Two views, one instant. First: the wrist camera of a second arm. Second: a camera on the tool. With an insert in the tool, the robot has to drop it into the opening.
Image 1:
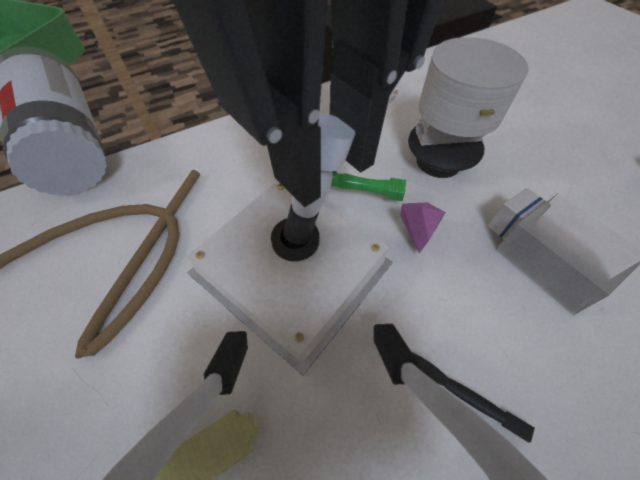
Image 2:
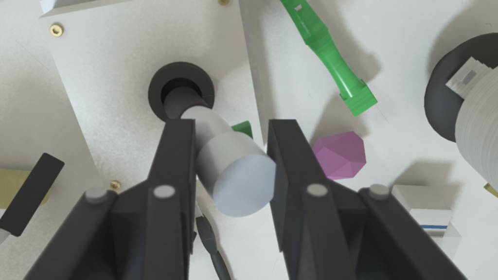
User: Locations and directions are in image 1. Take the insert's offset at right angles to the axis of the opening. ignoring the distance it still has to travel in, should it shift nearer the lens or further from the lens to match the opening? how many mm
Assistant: further from the lens, 1.3 mm
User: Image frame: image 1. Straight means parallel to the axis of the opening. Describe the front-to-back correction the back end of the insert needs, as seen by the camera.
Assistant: Leaning toward the camera
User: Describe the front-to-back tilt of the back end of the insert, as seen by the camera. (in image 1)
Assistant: Leaning away from the camera
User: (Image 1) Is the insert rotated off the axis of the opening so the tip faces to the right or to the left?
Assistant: left
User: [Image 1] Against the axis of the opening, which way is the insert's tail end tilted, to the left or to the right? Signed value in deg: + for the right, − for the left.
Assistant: 17.1
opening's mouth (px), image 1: (295, 235)
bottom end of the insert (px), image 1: (296, 235)
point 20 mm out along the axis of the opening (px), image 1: (292, 214)
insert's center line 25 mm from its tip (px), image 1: (307, 200)
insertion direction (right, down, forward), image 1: [0.00, 0.55, 0.84]
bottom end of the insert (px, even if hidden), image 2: (181, 103)
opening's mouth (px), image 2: (181, 97)
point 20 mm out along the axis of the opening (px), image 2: (178, 117)
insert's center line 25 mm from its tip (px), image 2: (201, 128)
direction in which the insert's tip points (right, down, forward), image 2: [-0.42, -0.44, 0.79]
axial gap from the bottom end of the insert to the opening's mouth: 0.26 cm
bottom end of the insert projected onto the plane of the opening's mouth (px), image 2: (181, 100)
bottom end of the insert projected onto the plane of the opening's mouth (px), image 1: (297, 237)
